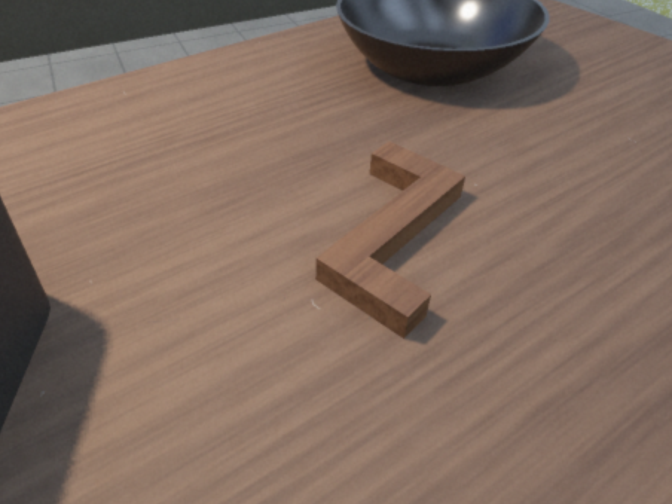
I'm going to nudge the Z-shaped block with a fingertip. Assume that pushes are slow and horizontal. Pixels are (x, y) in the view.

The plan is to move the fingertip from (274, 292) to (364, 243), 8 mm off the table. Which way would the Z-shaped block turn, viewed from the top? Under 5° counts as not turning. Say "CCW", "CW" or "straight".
straight

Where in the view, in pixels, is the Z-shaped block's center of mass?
(395, 224)

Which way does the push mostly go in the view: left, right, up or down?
right
